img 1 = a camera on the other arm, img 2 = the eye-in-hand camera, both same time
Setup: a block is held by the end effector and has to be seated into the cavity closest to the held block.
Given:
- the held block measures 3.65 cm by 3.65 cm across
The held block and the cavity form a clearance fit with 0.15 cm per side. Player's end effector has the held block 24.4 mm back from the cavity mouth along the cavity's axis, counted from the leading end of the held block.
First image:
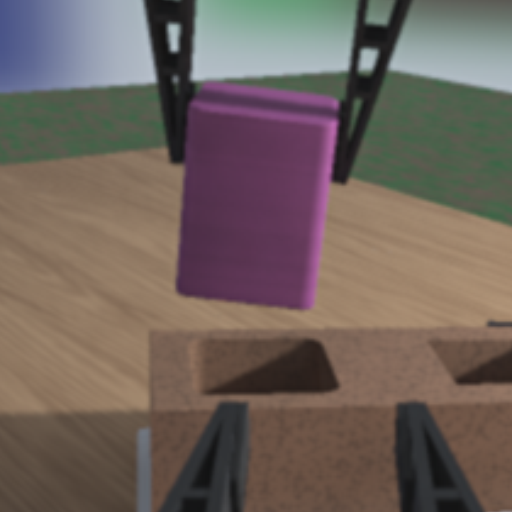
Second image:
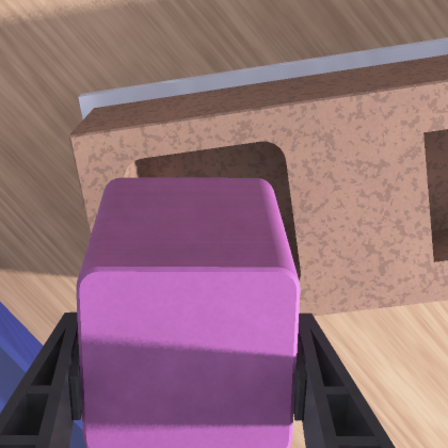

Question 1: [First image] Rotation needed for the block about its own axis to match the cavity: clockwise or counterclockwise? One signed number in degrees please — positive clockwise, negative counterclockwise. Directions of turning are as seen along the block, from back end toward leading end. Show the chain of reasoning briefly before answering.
Across its leading end, its midline runs from [184, 272] to [312, 287]
Matched to the cavity, that would run from [184, 276] to [311, 283]
So it's rolled about 10° clockwise
Final answer: -10
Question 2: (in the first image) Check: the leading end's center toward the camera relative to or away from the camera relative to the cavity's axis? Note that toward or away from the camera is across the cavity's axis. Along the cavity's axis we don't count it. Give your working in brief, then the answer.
The first image: leading end at [248, 280], cavity at [261, 364]
The second image: leading end at [188, 256], cavity at [213, 227]
Let g be the gap along the axis, d the offset away from the first image's camera, and s the offset to the right in the first image
s ≈ -4.2 mm
In the first image it looks 23.1 mm out along the axis: 0.92 g + 0.4 d = 23.1
In the second image it looks 7.0 mm out along the axis: 0.32 g - 0.93 d - 0.17 s = 7.0
Solving: g = 24.4 mm, d = 1.6 mm
Final answer: away
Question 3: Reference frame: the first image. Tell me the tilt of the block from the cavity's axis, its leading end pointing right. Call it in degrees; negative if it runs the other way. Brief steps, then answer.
Leading end at [248, 280]
30 mm back along its center line: [259, 174]
If it were straight, that would be at [251, 172]
The difference has a component of 7.9 px right
At about 3.79 px/mm, that's 7.9 / 3.79 = 2.1 mm
Its back end leans asin(2.1 / 30) = 4° that way, so its leading end points left
Final answer: -4
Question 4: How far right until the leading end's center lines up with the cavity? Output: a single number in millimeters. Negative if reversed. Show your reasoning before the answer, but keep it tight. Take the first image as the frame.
Leading end at [248, 280], cavity at [261, 364]
Gap along the axis ≈ 24.4 mm
Pushed straight in, it lands at [246, 361]
Its miss has a component of 15.0 px left
Scale that way ≈ 3.55 px/mm
Offset = 15.0 / 3.55 = 4.2 mm
Final answer: +4.2
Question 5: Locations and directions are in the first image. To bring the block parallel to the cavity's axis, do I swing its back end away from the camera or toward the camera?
away
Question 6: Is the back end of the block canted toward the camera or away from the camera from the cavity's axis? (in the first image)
toward
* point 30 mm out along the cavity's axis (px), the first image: [264, 263]
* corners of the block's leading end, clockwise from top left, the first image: [192, 251], [313, 266], [311, 311], [175, 295]
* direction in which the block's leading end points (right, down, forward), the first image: [-0.12, 0.92, 0.38]
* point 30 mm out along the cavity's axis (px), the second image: [206, 272]
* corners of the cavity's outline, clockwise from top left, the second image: [120, 161], [283, 138], [303, 291], [149, 310]
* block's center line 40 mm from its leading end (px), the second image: [188, 341]
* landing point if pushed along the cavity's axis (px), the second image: [195, 221]
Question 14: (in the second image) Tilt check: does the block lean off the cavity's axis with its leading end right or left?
left
